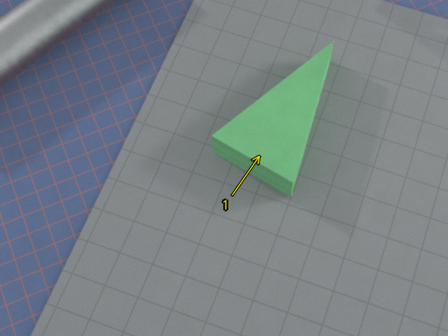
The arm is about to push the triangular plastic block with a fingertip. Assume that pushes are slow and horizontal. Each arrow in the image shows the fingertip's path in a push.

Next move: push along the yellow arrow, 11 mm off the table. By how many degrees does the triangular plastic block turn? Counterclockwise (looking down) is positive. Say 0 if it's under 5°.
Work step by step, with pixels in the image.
The push goes from (232, 195) to (259, 156).
In the image, it goes mostly up.
The center of mass is at (279, 126).
The push's line passes through the center of mass.
Pushing up, through the center of mass, slides it with almost no turn.
Answer: 0
